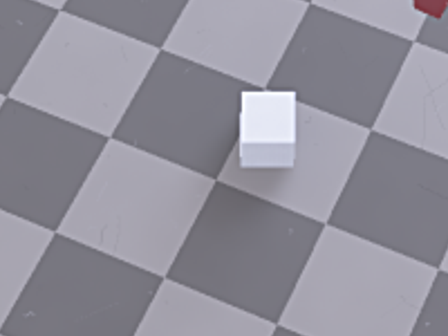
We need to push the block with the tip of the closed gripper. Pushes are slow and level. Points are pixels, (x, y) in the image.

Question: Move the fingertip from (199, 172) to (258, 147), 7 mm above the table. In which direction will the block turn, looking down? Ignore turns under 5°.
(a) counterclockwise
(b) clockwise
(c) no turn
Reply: a
